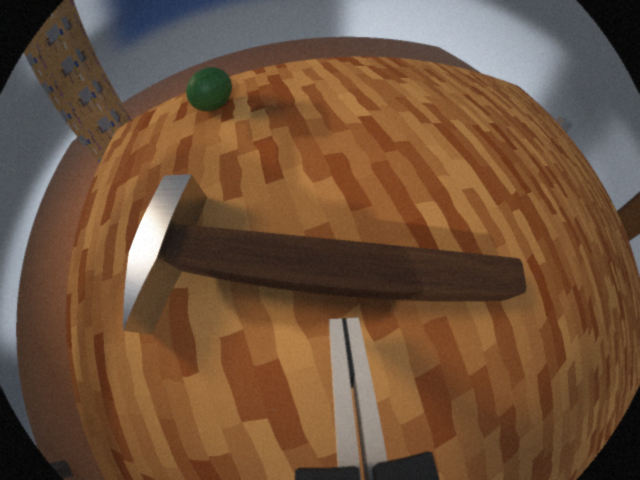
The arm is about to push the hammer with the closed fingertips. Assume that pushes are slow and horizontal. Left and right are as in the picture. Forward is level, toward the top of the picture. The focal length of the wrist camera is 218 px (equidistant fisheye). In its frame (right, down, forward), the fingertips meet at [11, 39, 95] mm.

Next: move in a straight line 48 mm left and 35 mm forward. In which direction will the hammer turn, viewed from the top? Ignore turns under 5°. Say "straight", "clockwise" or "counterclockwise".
counterclockwise

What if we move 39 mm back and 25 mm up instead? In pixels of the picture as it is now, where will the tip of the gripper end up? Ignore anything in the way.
[350, 425]

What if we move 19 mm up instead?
[348, 322]

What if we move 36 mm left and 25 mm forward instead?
[269, 273]

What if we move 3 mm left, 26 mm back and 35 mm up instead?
[346, 401]

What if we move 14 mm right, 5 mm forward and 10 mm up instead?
[378, 311]
